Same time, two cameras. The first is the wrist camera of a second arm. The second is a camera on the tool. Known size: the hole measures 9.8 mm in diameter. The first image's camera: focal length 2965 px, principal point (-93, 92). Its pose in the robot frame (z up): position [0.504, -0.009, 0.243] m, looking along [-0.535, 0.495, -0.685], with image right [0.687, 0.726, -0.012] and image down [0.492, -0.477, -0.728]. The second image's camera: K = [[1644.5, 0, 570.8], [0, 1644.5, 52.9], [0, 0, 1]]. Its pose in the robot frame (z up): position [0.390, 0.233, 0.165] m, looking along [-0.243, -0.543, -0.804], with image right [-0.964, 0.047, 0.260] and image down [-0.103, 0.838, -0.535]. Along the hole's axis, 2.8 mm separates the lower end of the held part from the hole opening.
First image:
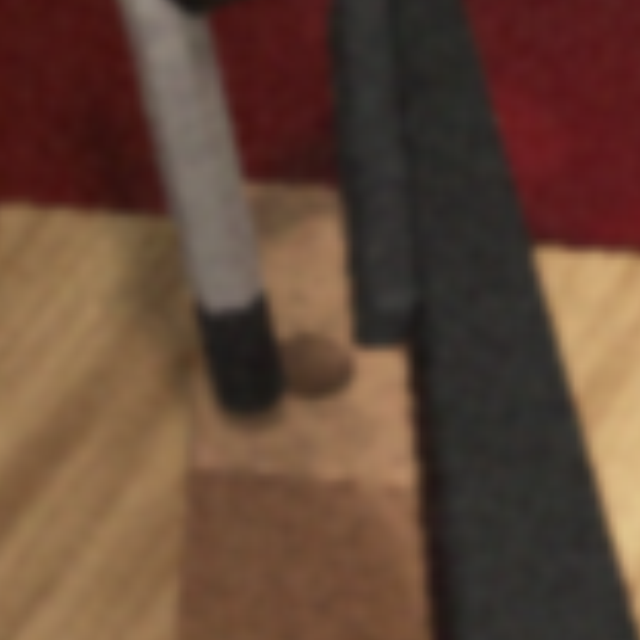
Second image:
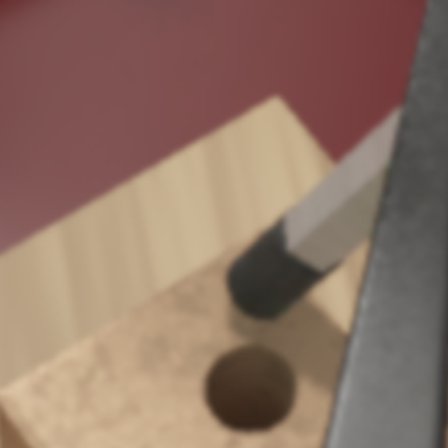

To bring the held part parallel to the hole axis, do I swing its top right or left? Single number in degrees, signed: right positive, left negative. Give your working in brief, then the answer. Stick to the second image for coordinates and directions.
Lower end at (255, 289)
20 mm back along its center line: (344, 211)
If it were straight, that would be at (277, 201)
The difference has a component of 66.8 px right
At about 10.44 px/mm, that's 66.8 / 10.44 = 6.4 mm
Its top leans asin(6.4 / 20) = 19° that way, so its lower end points left
Final answer: -19

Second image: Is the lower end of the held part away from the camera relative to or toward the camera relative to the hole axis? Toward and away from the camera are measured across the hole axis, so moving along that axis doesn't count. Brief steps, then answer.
The second image: lower end at (255, 289), hole at (250, 389)
The first image: lower end at (253, 399), hole at (310, 366)
Let g be the gap along the axis, d the offset away from the second image's camera, and s the offset to the right in the second image
s ≈ -2.2 mm
In the second image it looks 10.0 mm out along the axis: 0.37 g + 0.93 d + 0.02 s = 10.0
In the first image it looks -4.3 mm out along the axis: 0.67 g - 0.52 d + 0.54 s = -4.3
Solving: g = 2.9 mm, d = 9.7 mm
Final answer: Away

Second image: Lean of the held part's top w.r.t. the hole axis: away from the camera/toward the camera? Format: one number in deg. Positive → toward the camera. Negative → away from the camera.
-4
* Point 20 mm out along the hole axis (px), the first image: (325, 238)
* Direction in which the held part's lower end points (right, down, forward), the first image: [0.24, 0.85, 0.48]
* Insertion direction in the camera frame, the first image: [0.01, 0.73, 0.69]
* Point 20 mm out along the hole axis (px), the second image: (272, 310)
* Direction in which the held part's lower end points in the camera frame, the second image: [-0.56, 0.48, 0.68]
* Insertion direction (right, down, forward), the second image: [-0.26, 0.54, 0.80]
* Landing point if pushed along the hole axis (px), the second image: (252, 300)
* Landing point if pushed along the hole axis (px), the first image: (251, 417)
